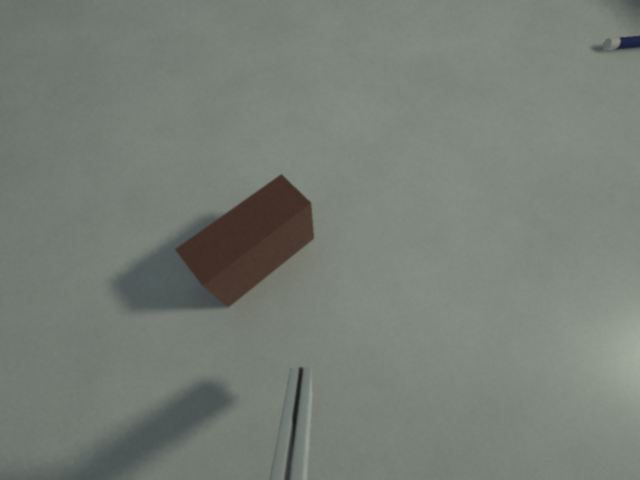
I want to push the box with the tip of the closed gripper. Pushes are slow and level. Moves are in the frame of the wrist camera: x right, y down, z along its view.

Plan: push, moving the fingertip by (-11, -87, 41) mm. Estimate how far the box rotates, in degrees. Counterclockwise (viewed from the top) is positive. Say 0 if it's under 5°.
33

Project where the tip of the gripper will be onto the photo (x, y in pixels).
(285, 183)

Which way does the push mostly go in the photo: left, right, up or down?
up

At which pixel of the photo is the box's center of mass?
(253, 243)

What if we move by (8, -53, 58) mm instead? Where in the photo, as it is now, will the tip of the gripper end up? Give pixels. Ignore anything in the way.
(321, 246)
